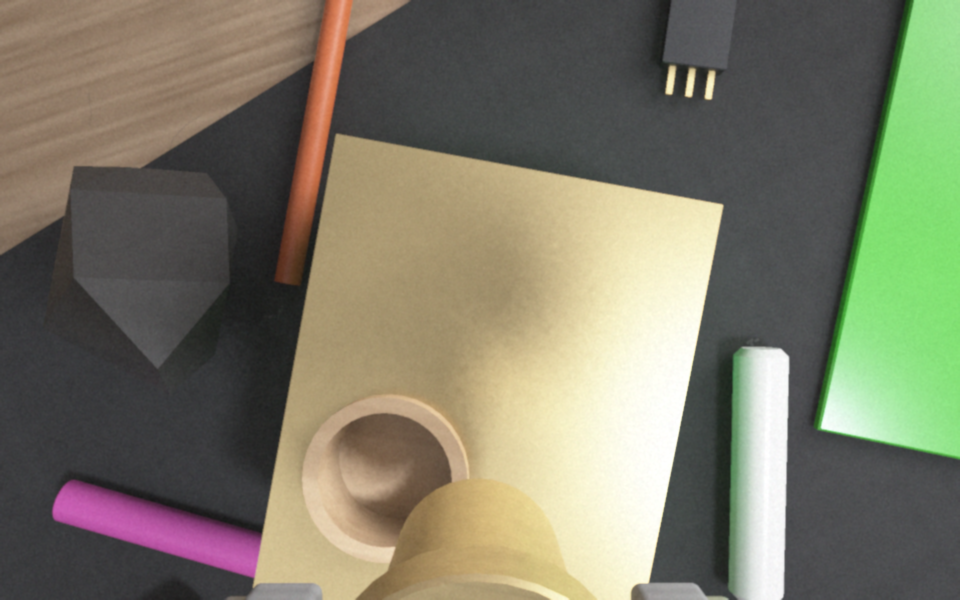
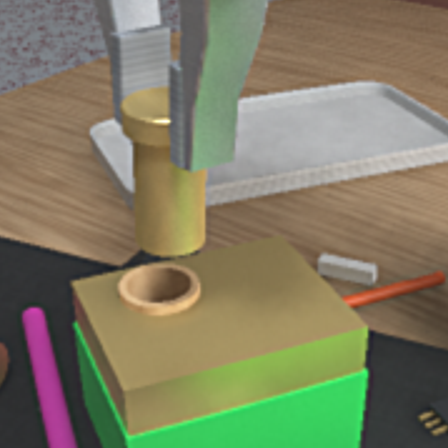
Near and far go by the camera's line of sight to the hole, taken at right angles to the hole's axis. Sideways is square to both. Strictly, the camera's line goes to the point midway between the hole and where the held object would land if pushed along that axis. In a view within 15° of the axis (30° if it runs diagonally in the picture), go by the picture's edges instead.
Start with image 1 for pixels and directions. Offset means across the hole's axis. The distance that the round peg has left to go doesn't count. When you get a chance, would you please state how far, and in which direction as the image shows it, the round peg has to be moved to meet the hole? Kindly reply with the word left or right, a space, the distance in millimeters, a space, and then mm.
left 19 mm

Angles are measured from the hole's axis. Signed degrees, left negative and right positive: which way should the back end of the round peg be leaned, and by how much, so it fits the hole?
-2°

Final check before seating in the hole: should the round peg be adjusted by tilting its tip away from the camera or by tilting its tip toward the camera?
It should be adjusted by tilting its tip 2° toward the camera.
